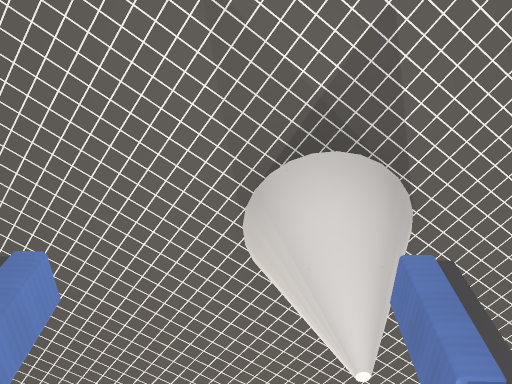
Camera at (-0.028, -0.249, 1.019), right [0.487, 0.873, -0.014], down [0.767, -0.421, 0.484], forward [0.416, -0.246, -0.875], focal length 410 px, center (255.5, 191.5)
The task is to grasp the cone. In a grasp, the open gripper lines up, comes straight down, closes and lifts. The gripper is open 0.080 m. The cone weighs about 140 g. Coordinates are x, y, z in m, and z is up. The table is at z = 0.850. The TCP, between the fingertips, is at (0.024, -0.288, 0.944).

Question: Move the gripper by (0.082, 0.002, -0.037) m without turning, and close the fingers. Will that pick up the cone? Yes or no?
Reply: No

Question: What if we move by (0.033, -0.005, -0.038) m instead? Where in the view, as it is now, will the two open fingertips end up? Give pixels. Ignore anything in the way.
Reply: (156, 272) and (382, 274)

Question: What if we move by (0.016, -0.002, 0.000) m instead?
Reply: (92, 320) and (409, 324)

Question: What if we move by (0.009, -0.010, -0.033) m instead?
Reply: (97, 239) and (346, 242)
